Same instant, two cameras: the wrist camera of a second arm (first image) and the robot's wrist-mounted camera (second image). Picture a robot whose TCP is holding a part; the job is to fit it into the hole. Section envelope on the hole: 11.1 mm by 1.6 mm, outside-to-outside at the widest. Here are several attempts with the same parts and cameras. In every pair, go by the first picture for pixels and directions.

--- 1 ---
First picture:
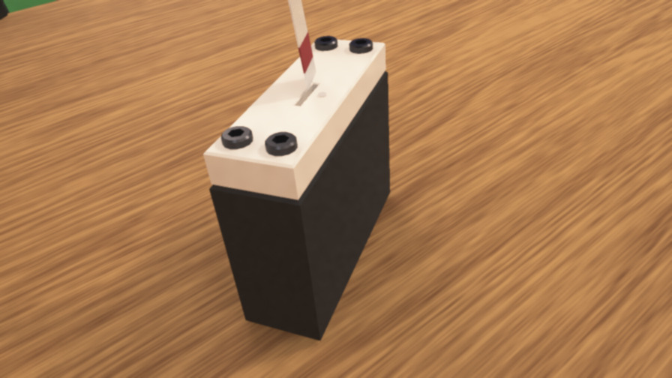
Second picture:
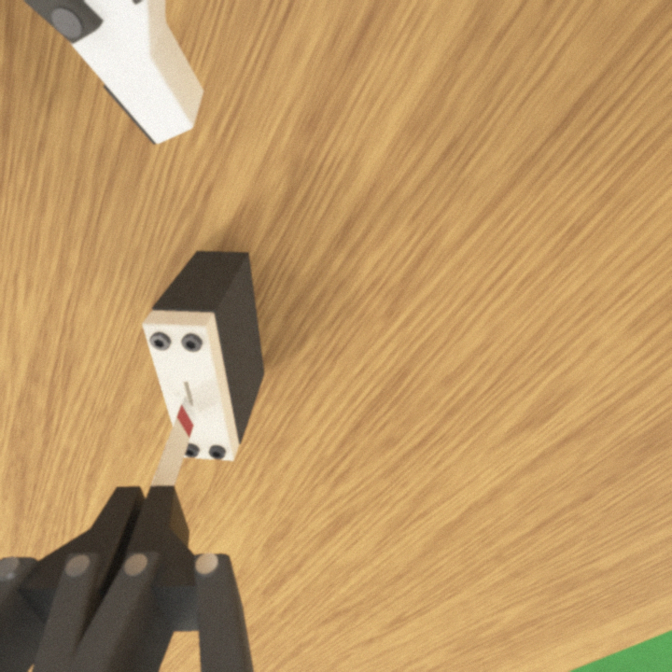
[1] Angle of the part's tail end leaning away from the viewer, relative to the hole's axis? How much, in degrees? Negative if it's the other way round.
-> 3
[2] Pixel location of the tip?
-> (311, 80)
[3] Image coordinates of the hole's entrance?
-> (306, 93)

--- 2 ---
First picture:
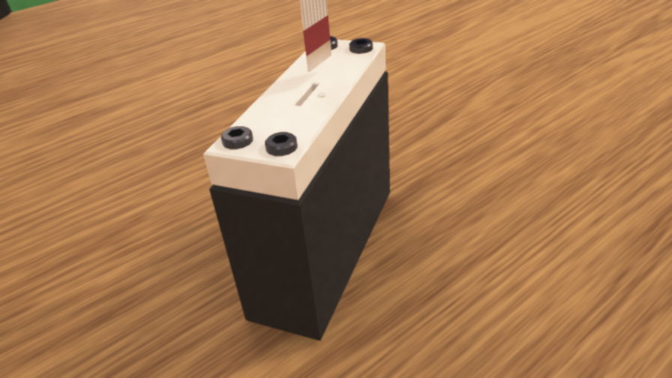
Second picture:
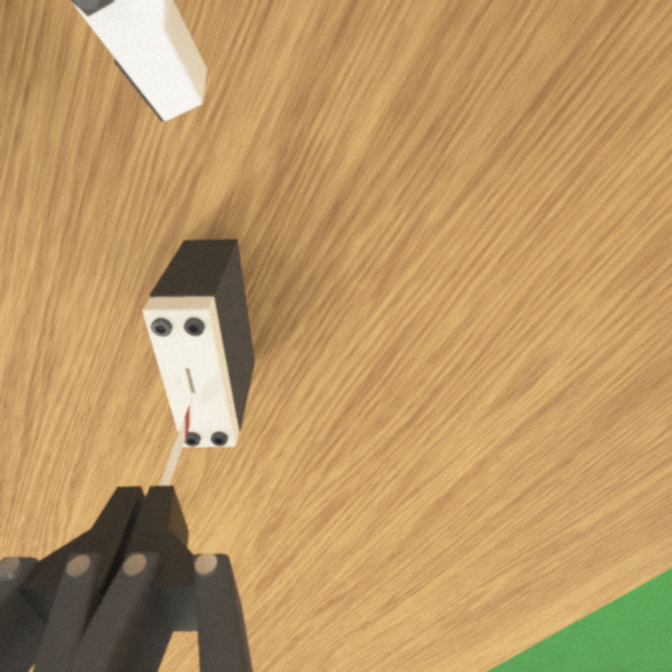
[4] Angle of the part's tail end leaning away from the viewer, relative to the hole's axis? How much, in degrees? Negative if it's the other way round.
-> -1
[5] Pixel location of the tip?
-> (320, 63)
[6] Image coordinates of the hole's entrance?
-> (306, 93)

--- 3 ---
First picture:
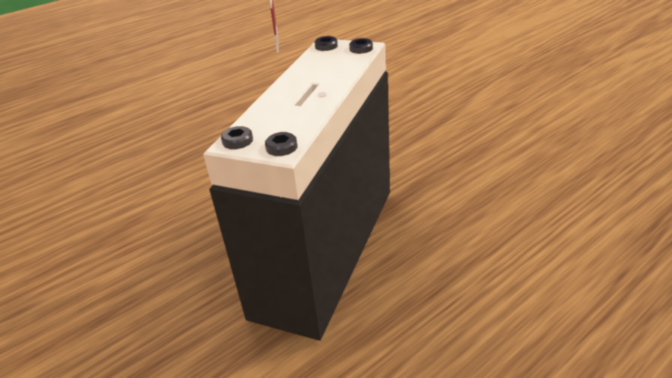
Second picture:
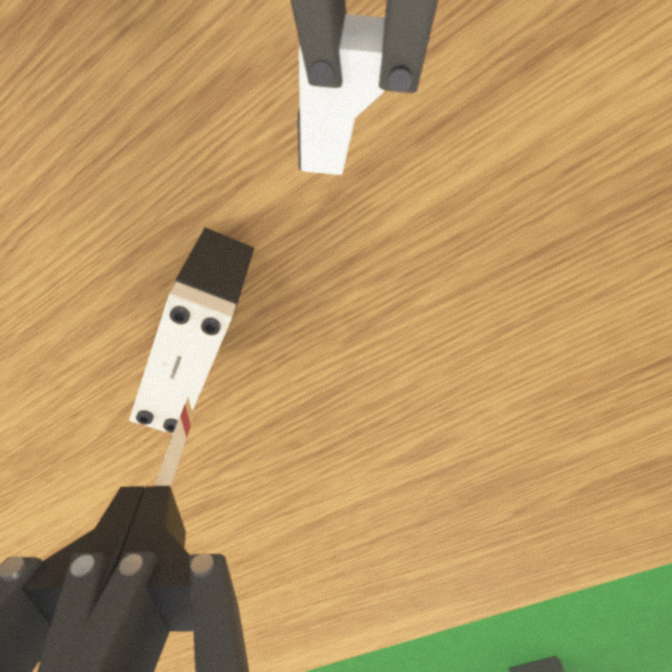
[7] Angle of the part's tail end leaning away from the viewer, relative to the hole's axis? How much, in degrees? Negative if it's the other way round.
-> 0
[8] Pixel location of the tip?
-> (277, 44)
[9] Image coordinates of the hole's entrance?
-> (306, 93)

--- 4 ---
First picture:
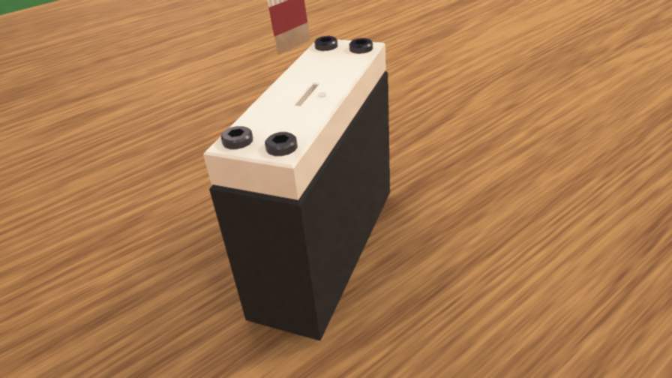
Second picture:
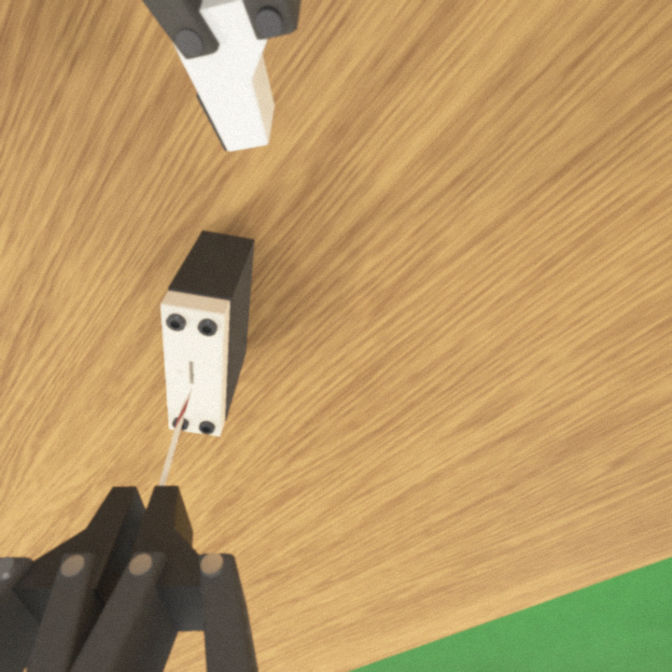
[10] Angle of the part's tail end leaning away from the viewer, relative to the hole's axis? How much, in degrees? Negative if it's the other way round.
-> 5
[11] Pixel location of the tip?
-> (294, 47)
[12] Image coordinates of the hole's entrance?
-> (306, 93)

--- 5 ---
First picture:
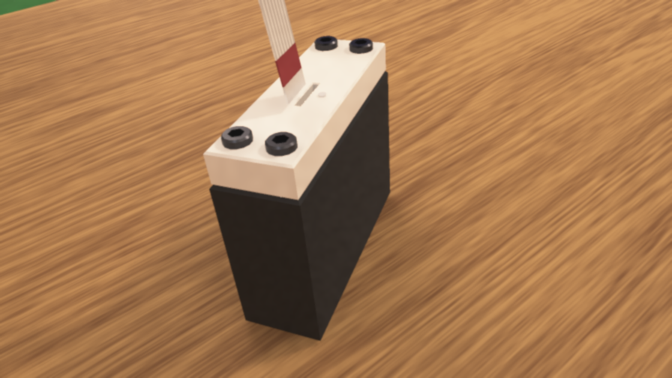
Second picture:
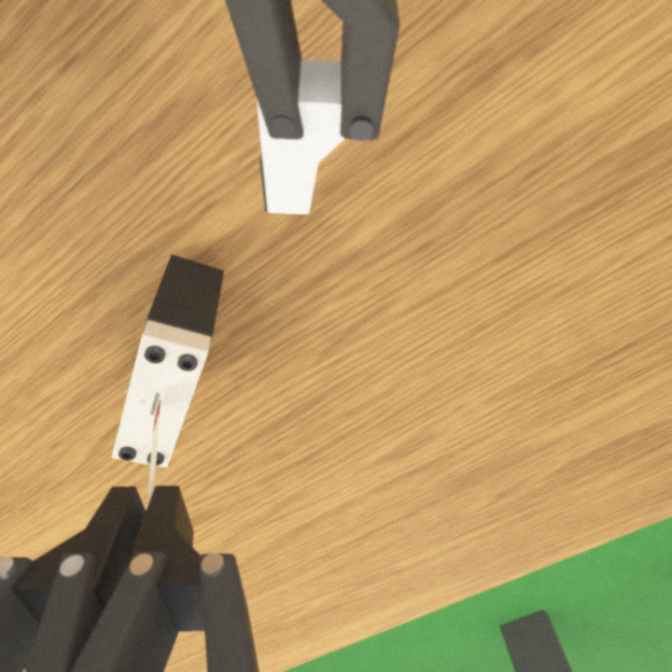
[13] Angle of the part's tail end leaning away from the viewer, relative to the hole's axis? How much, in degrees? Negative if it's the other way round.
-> 3
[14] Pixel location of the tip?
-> (296, 93)
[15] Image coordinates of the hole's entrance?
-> (306, 93)
